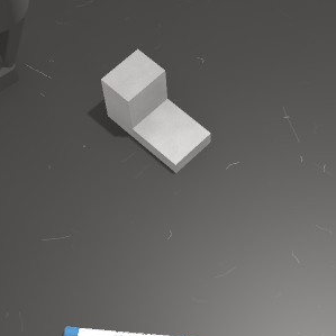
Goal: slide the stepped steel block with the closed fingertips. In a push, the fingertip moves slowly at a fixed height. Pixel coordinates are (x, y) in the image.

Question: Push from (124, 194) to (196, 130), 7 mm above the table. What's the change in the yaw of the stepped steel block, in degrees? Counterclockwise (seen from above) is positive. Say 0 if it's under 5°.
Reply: 45
